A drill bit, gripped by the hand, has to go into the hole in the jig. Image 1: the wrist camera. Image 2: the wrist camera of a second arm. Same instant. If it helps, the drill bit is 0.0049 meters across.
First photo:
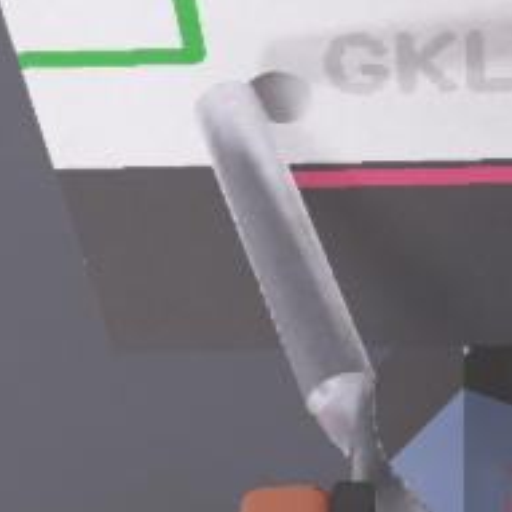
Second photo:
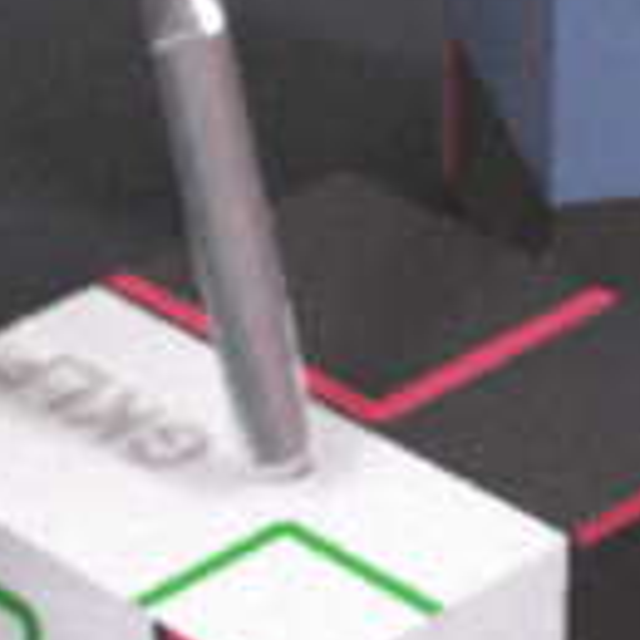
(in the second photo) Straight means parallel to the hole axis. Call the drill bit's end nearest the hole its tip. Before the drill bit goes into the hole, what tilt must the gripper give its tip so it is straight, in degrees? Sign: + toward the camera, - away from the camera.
-17.0°

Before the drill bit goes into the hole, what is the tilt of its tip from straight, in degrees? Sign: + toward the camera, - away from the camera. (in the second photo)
+17.0°

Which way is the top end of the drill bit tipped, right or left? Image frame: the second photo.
It's tipped left.

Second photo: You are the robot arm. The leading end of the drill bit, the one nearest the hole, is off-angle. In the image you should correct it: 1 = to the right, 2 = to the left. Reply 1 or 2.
2

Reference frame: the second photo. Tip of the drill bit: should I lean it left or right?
Left.

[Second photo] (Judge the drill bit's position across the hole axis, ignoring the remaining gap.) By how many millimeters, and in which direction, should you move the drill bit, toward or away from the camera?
4.4 mm away from the camera

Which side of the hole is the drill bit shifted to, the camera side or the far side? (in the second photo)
The camera side, 4.4 mm.

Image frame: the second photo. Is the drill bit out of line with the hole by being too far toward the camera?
Yes
